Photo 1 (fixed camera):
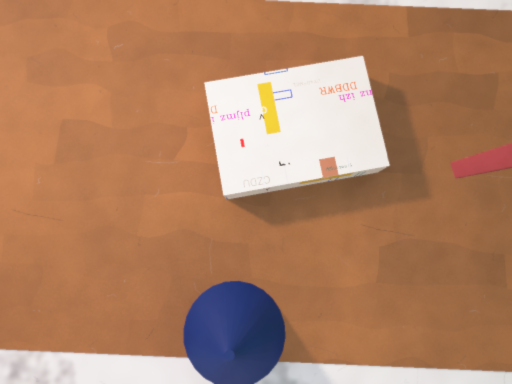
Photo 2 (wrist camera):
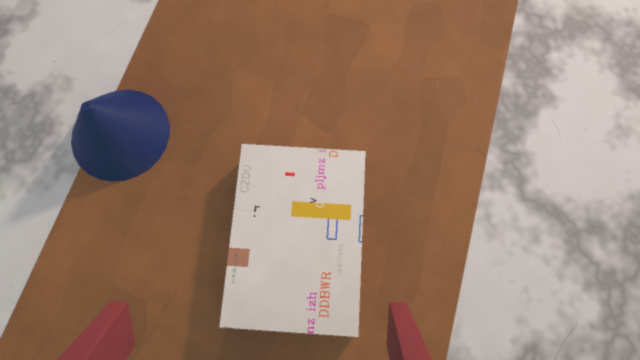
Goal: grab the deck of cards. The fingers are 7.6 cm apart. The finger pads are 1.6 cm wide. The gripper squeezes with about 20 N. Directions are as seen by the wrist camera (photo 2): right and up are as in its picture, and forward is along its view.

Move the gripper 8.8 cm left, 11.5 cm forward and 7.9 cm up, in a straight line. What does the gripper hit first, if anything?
The deck of cards
